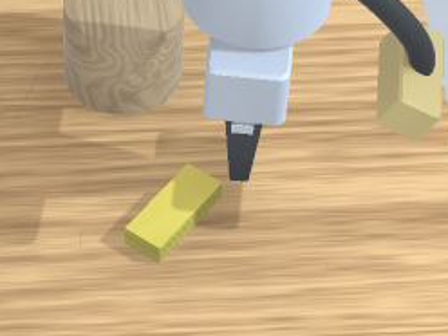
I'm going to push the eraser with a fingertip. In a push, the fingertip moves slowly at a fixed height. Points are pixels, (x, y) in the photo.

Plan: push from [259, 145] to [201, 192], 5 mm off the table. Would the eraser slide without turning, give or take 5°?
Yes.
